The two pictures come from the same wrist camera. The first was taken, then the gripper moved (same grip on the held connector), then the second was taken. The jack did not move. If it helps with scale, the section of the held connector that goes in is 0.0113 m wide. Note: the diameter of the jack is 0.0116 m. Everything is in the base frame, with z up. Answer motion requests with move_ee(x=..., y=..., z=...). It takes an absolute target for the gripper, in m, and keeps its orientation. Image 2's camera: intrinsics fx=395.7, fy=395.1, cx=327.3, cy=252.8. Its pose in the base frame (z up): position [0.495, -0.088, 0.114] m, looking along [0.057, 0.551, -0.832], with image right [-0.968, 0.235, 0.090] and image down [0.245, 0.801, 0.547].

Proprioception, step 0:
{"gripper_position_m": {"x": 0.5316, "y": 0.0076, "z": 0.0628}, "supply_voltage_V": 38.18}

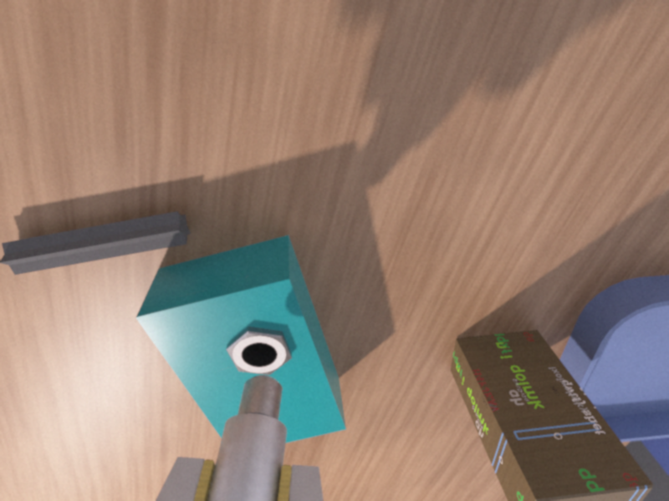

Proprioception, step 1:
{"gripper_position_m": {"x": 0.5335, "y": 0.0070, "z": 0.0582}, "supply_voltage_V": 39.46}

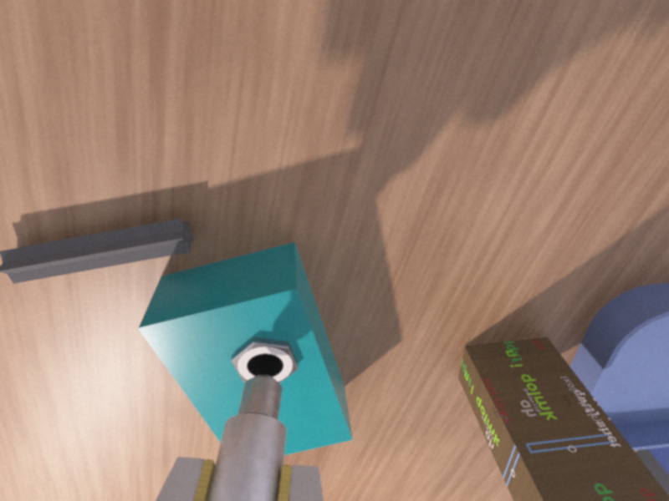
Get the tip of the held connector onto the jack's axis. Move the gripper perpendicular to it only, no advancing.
move_ee(x=0.5337, y=0.0077, z=0.0582)

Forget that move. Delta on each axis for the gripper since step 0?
{"x": 0.0019, "y": -0.0006, "z": -0.0046}

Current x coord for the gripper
0.5335
